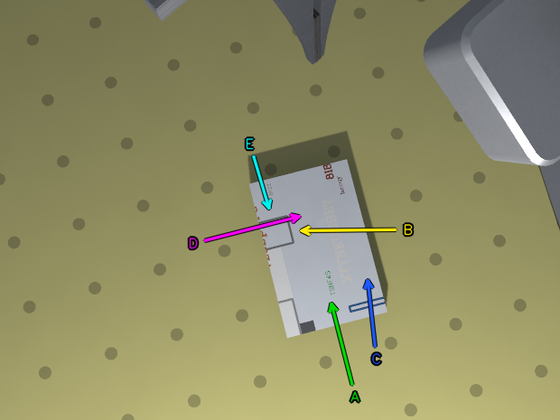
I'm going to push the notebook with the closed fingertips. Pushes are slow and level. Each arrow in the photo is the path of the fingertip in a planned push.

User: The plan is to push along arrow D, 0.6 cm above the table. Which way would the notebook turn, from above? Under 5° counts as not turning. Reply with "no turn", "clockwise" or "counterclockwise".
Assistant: clockwise

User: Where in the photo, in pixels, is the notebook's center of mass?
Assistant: (317, 247)
